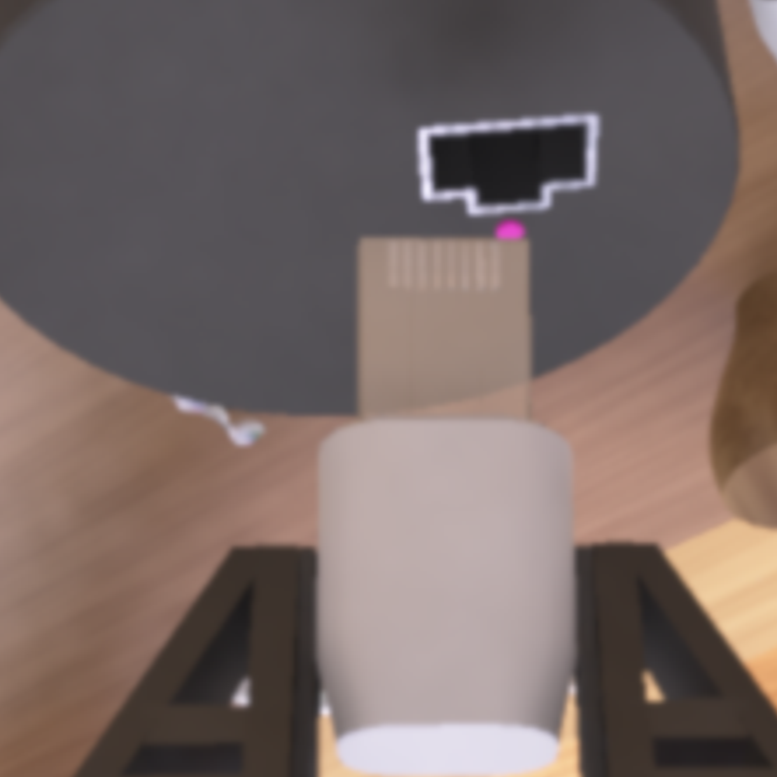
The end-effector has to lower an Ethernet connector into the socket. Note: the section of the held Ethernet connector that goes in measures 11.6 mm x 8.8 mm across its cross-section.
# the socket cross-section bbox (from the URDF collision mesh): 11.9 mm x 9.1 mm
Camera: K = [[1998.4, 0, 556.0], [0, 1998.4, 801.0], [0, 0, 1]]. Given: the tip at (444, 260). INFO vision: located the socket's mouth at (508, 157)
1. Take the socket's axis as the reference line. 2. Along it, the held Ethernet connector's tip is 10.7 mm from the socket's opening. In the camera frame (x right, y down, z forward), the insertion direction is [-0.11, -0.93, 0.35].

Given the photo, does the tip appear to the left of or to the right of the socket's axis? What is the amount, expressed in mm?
5.5 mm left
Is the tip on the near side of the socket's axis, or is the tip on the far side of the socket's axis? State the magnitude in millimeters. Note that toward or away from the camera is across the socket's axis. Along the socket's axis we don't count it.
3.3 mm to the near side
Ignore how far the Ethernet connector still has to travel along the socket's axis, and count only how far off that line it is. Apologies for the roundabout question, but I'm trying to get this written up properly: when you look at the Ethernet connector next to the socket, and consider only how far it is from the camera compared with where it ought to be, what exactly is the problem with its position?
It's too close to the camera
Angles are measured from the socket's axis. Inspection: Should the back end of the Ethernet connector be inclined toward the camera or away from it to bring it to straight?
The back end should be inclined 5° toward the camera.
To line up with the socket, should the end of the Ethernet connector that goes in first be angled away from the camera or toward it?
away
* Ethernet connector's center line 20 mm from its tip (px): (446, 523)
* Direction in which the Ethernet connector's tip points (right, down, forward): [-0.02, -0.97, 0.26]
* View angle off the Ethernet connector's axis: 60°
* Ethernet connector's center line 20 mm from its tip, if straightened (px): (471, 509)
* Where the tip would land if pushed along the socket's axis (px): (431, 137)
